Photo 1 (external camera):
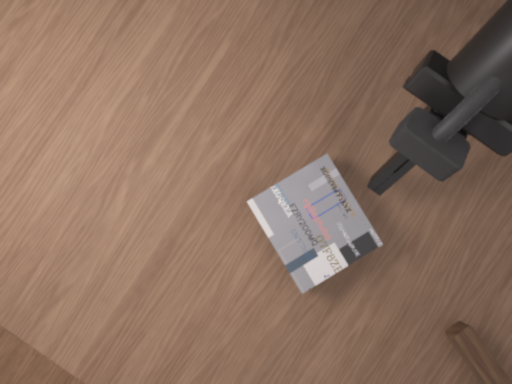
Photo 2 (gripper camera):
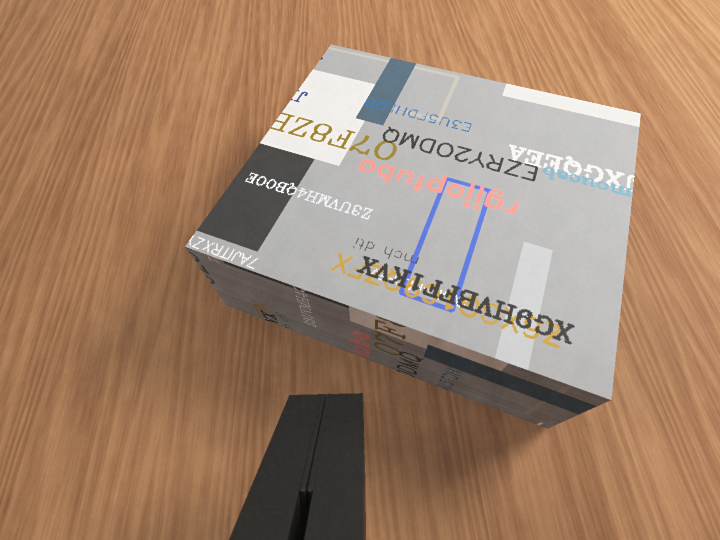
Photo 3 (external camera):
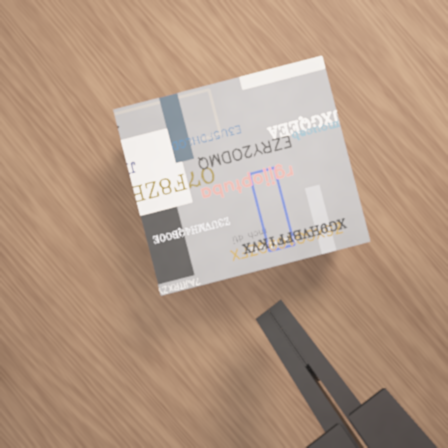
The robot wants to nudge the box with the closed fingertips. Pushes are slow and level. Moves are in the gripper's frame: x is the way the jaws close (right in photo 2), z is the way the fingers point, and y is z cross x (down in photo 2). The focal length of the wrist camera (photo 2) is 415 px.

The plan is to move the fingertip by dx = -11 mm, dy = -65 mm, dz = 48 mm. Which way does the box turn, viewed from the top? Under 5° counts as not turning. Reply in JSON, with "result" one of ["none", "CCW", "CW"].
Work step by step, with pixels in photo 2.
The push goes from [327, 434] to [299, 186].
In photo 2, it goes mostly up.
The center of mass is at [426, 212]. Projected to the push's height, it's at [429, 194].
The push's line passes left of the center of mass.
Pushing up, left of the center of mass, turns it clockwise.
Answer: {"result": "CW"}
